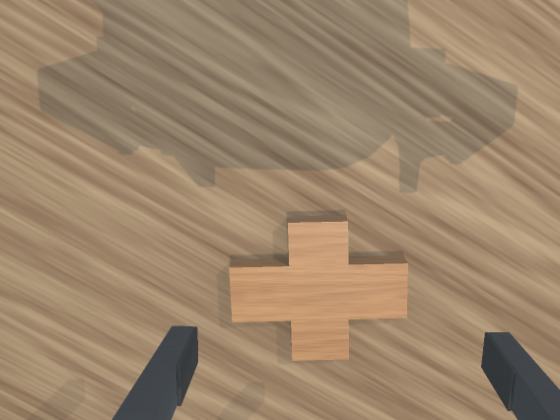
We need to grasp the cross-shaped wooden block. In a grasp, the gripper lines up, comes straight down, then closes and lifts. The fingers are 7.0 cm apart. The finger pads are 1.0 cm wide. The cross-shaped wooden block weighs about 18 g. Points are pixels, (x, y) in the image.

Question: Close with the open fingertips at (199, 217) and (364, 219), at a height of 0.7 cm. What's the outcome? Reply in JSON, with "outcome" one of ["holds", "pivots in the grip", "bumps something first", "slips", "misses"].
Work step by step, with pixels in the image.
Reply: Way in: clear.
The fingers overlap it by 0.3 cm from their tips.
They meet a corner or a slope.
That's too steep for friction to hold.
Answer: {"outcome": "slips"}
